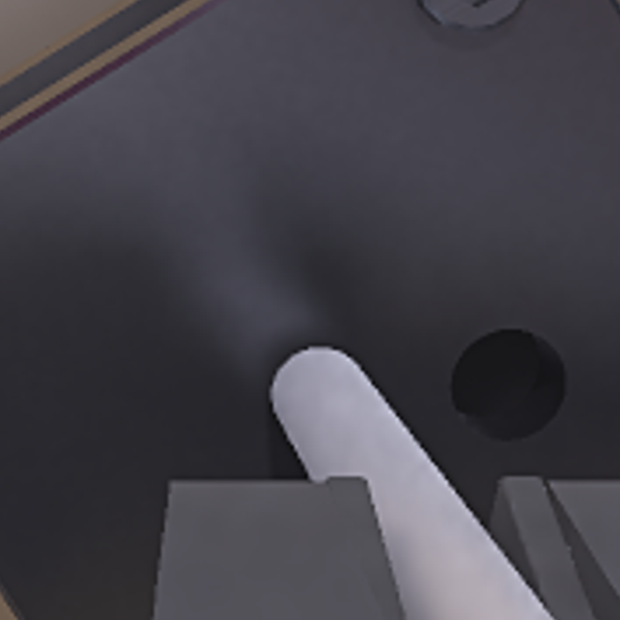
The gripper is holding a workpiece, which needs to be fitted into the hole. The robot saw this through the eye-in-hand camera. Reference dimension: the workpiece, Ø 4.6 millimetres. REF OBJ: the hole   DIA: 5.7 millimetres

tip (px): [319, 394]
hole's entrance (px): [508, 385]
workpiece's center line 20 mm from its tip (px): [400, 518]
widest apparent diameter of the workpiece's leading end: 95 px
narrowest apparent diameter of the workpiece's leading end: 91 px
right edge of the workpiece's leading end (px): [367, 394]
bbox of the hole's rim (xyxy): [451, 329, 566, 440]
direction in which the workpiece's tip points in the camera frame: [0.05, -0.16, 0.99]
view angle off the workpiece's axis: 16.7°
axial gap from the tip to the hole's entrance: 1.9 mm
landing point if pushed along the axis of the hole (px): [311, 384]

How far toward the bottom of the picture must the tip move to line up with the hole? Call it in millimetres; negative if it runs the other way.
0.0

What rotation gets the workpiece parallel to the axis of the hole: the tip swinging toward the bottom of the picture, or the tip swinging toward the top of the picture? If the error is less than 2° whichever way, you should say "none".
none
